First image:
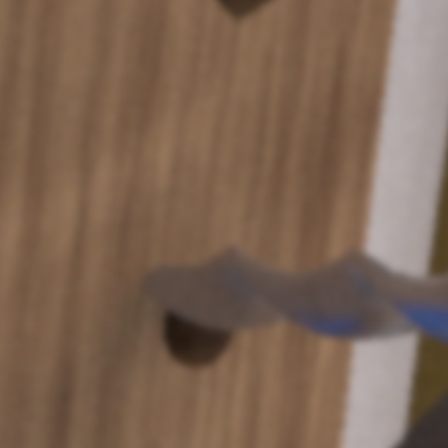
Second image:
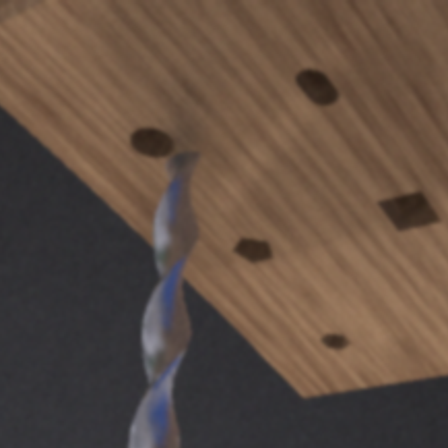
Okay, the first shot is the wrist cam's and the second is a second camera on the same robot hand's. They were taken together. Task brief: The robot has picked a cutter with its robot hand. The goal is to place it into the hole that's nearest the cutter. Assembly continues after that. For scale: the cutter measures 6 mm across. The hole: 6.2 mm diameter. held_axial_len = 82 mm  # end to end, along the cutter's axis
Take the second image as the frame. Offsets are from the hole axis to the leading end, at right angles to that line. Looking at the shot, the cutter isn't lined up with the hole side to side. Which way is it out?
Right
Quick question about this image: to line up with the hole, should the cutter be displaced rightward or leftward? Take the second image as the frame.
It should be displaced leftward.
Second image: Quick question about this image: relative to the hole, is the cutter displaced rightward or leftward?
It's displaced rightward.
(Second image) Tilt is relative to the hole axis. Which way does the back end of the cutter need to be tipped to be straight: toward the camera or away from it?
The back end needs to be tipped toward the camera.
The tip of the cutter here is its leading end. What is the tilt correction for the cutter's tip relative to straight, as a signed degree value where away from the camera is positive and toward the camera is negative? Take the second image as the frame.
+3.6°
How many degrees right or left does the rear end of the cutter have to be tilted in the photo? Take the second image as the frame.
5.0° left.
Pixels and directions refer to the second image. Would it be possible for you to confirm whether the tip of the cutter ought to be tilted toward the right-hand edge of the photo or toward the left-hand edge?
It ought to be tilted toward the right-hand edge.
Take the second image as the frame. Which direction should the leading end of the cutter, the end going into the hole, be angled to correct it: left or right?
right
